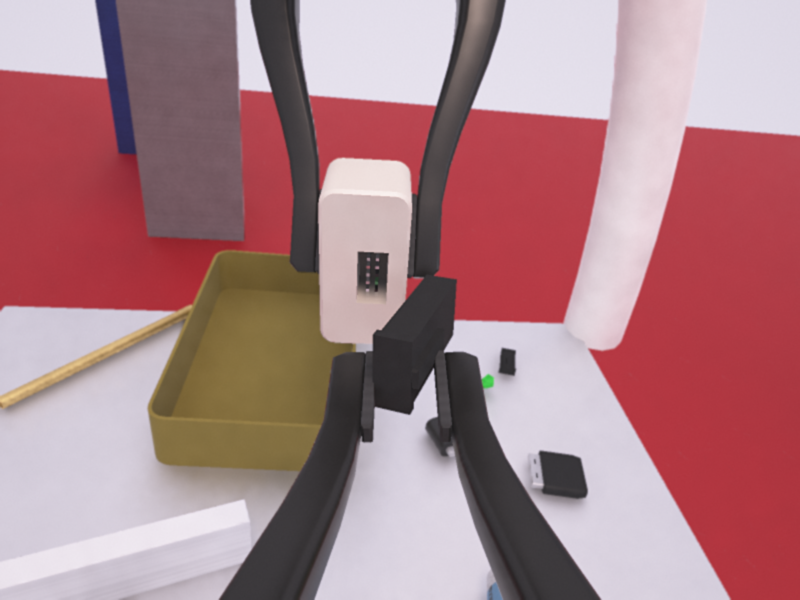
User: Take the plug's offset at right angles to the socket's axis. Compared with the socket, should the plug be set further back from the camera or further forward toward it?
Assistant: Further forward
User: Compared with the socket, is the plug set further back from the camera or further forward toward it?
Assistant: Further back
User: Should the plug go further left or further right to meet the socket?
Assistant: left
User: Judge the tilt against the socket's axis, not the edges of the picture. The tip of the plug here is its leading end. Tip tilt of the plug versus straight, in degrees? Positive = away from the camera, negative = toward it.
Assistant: +8°
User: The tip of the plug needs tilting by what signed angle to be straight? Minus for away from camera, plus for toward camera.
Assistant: +8°
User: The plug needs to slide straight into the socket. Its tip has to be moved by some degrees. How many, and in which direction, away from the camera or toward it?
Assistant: 8 degrees, toward the camera.
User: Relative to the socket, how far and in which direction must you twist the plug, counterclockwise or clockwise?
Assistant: Twist it 3° clockwise.
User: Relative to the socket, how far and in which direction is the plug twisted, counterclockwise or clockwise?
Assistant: It's twisted 3° counterclockwise.
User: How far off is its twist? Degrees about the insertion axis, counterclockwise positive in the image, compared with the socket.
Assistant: +3
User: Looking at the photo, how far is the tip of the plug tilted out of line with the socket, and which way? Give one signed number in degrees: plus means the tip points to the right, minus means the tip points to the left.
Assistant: 20°
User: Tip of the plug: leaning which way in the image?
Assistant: Right
